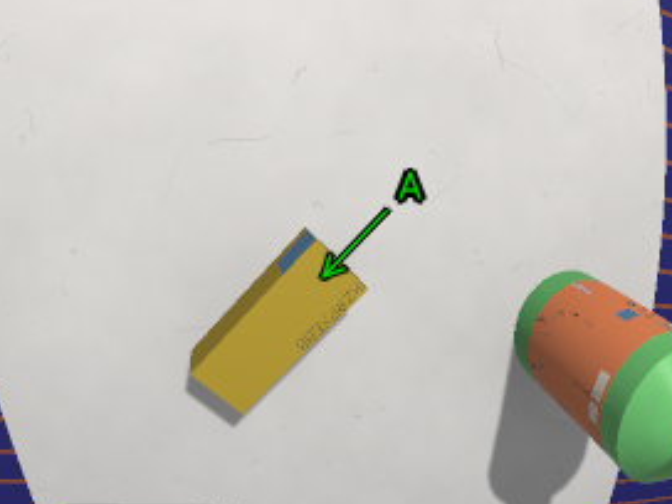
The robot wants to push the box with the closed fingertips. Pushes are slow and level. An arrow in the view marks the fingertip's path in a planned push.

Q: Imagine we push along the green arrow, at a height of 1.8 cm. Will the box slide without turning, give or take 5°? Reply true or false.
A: true
